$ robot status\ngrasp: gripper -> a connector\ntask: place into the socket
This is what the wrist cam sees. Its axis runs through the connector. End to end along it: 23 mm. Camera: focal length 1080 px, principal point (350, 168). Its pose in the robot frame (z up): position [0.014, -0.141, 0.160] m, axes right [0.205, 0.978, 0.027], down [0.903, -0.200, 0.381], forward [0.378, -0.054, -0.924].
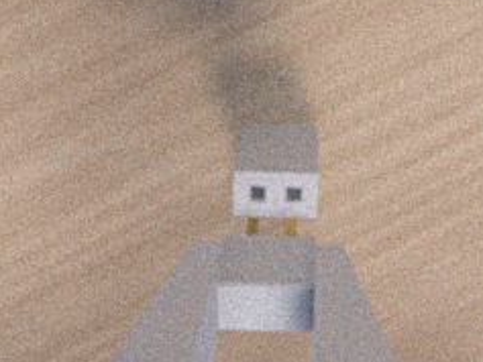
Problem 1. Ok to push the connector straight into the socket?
Yes. It's lined up and straight, so slide it straight in.
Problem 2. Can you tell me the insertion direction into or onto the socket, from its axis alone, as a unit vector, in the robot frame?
[0.00, 0.00, -1.00]
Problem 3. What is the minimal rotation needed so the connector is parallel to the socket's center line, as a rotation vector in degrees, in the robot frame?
[0, 0, 0]
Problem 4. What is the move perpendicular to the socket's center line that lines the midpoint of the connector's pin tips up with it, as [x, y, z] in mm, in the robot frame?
[0.0, 0.0, 0.0]
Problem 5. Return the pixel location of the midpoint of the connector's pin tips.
(272, 222)
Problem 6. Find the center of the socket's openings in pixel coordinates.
(275, 194)
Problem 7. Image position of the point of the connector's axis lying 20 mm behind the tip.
(266, 295)
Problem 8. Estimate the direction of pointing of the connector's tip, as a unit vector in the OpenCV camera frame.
[-0.03, -0.38, 0.92]
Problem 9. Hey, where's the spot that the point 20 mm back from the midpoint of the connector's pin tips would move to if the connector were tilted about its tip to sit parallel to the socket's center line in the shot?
(265, 296)
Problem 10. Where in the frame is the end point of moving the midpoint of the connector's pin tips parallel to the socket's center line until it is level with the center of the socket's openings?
(275, 194)
